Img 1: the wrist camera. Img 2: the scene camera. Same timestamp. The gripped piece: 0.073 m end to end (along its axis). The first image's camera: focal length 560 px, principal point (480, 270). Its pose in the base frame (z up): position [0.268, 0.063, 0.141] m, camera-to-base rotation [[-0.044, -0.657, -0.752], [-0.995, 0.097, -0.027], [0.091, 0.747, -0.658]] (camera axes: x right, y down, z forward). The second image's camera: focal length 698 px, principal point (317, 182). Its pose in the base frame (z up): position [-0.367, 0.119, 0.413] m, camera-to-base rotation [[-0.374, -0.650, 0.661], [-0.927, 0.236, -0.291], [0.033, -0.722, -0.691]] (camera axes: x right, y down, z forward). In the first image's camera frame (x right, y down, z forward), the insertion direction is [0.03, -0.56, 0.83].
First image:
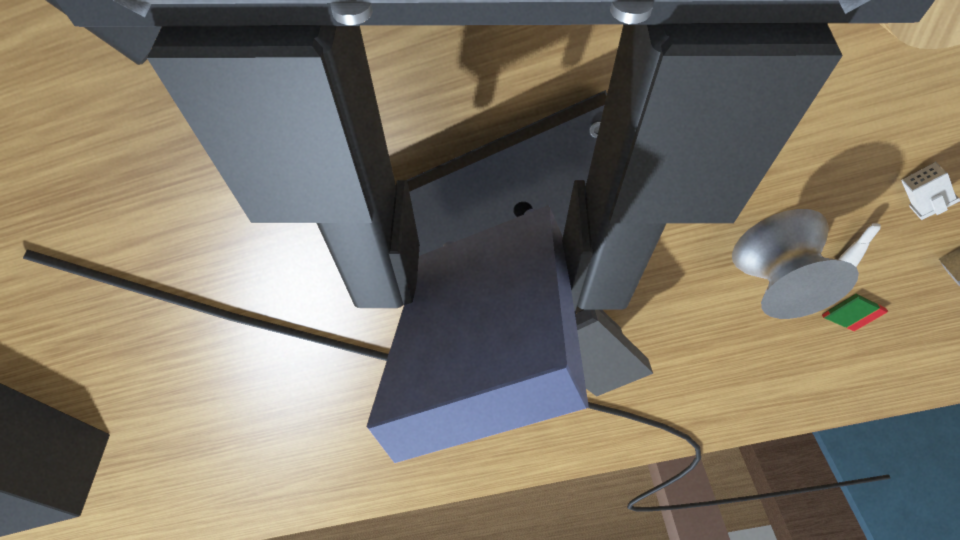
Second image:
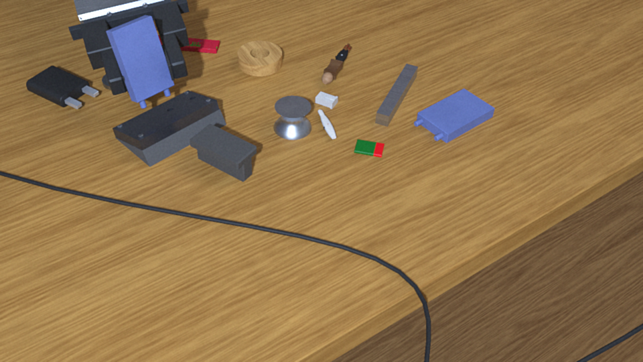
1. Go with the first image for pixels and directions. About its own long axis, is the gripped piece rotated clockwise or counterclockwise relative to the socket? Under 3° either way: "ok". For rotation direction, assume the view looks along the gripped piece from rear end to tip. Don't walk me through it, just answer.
ok
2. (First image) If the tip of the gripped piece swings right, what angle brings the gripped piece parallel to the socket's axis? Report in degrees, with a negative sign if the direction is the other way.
-1
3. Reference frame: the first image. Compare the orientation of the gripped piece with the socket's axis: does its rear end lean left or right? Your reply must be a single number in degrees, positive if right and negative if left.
-1
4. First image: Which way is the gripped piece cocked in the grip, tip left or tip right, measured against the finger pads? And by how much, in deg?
right, 2°
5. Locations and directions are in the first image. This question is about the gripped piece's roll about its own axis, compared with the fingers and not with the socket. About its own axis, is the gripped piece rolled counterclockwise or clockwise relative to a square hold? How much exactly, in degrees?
counterclockwise, 25°
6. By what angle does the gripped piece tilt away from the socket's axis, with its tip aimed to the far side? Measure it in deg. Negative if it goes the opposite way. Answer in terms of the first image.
3
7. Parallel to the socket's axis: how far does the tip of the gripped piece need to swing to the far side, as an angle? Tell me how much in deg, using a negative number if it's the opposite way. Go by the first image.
-3
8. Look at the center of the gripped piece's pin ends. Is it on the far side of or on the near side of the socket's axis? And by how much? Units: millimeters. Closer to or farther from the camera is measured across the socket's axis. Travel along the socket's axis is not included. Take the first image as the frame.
far side, 4.6 mm
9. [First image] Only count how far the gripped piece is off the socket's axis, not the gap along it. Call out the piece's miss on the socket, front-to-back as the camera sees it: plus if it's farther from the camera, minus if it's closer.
+4.6 mm
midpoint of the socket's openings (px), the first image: (562, 194)
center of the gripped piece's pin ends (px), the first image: (491, 232)
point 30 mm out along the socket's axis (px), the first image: (572, 245)
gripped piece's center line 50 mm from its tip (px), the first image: (481, 338)
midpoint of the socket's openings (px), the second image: (181, 103)
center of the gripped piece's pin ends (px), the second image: (156, 101)
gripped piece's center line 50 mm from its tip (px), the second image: (138, 49)
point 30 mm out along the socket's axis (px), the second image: (172, 74)
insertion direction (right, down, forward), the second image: [0.17, 0.84, 0.52]
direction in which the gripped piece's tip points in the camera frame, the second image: [0.21, 0.85, 0.48]
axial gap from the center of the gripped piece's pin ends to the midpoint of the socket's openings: 11.8 mm
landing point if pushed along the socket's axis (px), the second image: (160, 113)
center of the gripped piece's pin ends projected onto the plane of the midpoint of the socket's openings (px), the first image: (491, 213)
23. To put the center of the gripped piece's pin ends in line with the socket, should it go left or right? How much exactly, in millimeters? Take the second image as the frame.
right, 21.1 mm
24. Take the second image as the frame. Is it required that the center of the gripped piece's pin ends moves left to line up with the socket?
no
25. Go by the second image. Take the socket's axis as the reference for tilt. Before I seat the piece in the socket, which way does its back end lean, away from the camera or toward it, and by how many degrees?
Away from the camera, by 3 degrees.
